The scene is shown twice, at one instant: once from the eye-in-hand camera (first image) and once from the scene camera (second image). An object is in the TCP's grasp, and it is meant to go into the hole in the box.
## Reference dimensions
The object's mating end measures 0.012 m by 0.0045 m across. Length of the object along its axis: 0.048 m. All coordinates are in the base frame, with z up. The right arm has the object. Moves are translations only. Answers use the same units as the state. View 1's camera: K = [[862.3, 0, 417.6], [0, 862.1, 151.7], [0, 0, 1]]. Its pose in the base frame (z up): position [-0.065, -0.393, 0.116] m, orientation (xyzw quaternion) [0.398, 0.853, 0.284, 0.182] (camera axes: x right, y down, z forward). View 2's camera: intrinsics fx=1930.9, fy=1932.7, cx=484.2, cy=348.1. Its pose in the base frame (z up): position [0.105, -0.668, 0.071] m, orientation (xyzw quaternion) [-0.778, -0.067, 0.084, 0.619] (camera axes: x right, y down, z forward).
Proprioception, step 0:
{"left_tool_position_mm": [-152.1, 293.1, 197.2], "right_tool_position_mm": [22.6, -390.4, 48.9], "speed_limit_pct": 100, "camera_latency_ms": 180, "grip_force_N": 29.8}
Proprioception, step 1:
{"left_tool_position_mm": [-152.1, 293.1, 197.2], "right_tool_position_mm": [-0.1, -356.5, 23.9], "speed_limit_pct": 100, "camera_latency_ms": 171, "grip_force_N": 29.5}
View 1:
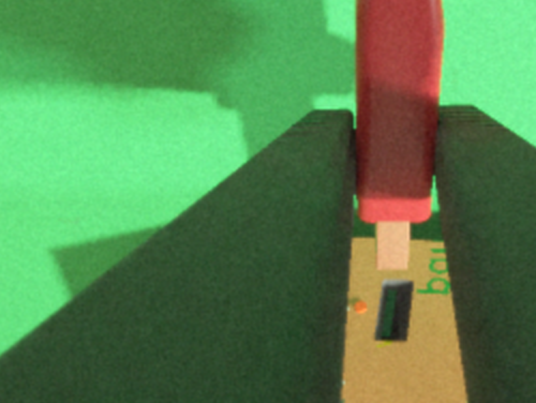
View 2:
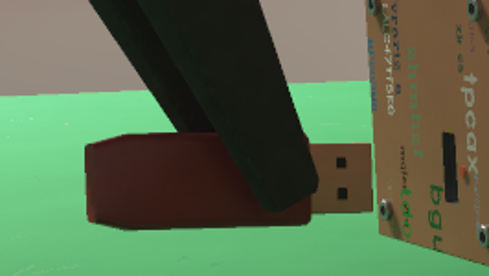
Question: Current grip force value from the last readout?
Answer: 29.5 N
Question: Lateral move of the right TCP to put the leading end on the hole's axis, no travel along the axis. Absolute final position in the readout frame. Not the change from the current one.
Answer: [-0.1, -356.5, 23.9]
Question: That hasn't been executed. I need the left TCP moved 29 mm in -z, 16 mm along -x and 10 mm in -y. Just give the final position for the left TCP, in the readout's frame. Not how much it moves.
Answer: [-168.1, 283.1, 168.2]
